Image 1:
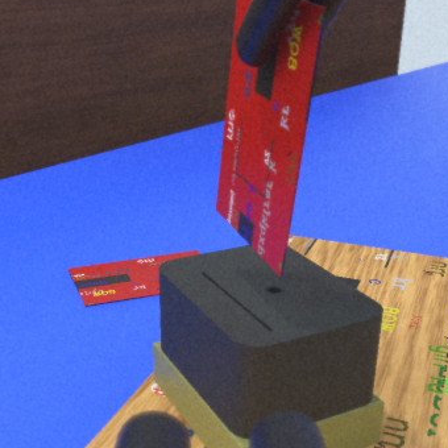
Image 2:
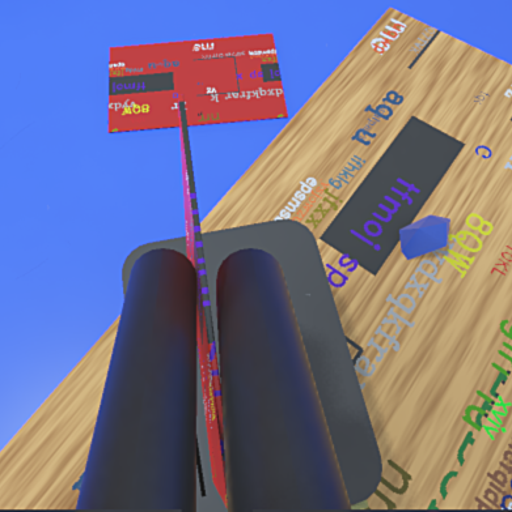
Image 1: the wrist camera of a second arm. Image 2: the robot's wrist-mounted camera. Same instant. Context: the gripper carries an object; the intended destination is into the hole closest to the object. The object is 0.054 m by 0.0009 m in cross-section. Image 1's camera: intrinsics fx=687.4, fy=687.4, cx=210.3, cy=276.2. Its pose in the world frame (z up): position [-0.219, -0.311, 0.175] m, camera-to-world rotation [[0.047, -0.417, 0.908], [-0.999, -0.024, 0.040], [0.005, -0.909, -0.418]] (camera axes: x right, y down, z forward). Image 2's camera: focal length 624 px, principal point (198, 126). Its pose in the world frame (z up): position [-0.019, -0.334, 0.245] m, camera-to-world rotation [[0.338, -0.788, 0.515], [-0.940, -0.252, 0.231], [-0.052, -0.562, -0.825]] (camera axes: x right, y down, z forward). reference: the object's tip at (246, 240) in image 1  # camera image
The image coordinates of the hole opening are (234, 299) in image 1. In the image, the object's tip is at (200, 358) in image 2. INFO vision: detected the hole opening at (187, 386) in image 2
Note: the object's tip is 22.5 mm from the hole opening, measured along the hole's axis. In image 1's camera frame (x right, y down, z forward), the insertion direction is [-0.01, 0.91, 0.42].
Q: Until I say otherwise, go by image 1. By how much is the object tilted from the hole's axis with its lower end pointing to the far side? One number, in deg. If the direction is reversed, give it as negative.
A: 5.2
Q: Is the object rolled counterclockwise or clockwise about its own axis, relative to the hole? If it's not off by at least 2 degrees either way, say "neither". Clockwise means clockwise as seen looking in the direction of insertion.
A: Clockwise
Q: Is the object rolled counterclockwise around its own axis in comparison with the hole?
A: No
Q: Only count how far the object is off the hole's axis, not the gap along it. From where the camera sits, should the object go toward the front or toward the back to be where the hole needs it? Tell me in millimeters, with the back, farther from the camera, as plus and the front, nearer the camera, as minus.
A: -3.4 mm
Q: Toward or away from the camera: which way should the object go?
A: Toward the camera
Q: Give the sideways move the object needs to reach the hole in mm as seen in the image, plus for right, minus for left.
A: -4.0 mm
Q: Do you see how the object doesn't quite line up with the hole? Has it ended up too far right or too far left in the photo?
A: It's ended up too far right.
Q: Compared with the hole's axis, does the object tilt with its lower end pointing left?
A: Yes
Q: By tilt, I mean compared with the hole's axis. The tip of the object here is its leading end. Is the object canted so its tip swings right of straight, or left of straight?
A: Left
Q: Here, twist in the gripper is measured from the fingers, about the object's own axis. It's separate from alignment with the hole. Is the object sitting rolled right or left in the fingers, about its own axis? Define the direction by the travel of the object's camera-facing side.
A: Right
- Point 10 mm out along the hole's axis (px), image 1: (234, 275)
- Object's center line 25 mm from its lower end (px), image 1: (254, 177)
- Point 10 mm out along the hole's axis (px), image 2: (184, 378)
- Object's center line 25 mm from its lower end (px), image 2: (200, 343)
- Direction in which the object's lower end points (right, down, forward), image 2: [0.00, 0.46, 0.89]
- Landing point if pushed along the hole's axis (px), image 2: (204, 379)
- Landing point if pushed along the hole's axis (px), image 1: (244, 295)
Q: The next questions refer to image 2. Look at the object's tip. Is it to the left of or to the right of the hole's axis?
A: Right
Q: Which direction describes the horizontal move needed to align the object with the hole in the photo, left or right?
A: Left
